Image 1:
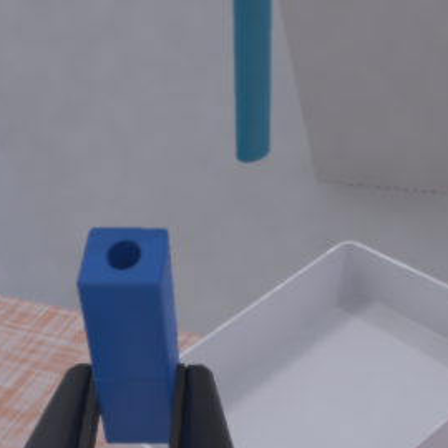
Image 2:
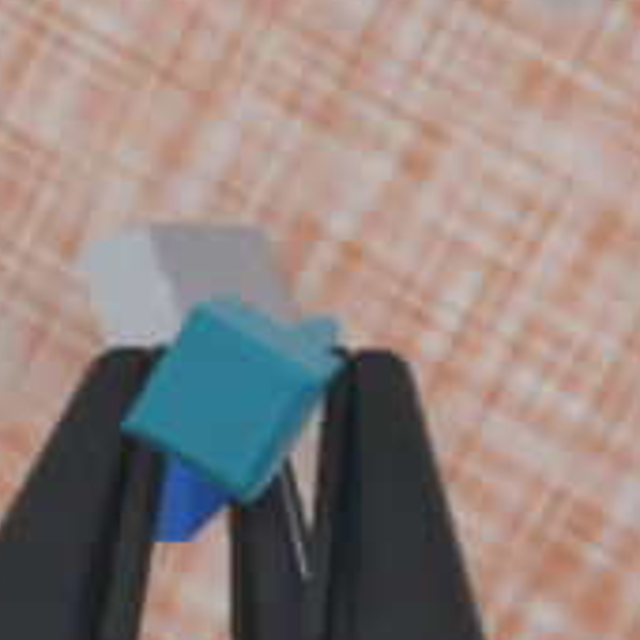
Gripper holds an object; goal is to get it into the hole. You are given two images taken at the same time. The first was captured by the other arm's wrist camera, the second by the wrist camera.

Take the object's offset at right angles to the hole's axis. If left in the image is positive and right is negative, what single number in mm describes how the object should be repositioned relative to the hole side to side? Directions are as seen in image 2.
+21.3 mm
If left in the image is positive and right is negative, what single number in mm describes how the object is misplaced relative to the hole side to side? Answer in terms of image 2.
-21.3 mm
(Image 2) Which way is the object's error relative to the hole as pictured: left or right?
Right
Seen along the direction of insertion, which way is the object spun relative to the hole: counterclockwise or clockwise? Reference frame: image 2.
It's spun clockwise.
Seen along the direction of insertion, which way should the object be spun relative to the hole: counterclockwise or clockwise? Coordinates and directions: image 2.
It should be spun counterclockwise.
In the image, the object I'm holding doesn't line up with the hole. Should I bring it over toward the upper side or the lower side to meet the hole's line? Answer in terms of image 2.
lower
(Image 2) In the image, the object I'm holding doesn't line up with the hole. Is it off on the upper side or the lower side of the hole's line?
upper
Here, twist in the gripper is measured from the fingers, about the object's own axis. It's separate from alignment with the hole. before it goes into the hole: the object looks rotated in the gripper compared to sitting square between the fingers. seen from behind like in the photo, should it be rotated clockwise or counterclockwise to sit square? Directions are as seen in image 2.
counterclockwise
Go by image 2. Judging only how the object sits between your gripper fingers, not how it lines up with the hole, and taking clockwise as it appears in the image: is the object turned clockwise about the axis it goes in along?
Yes
